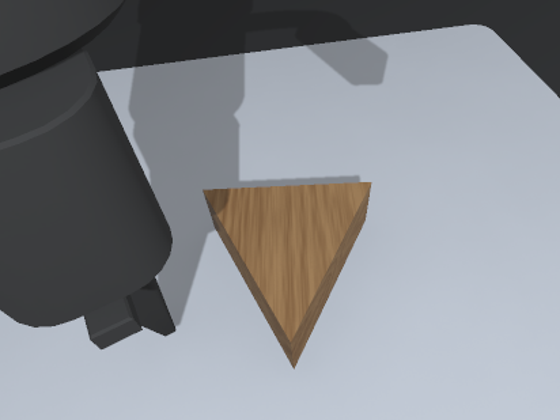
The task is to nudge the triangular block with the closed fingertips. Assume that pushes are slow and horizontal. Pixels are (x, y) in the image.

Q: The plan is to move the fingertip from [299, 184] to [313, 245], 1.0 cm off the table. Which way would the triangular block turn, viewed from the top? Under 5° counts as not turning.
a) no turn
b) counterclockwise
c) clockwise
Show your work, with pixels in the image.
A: In the image, it goes mostly down.
The center of mass is at [289, 248]. Projected to the push's height, it's at [290, 252].
The push's line passes right of the center of mass.
Pushing down, right of the center of mass, turns it clockwise.
Answer: c
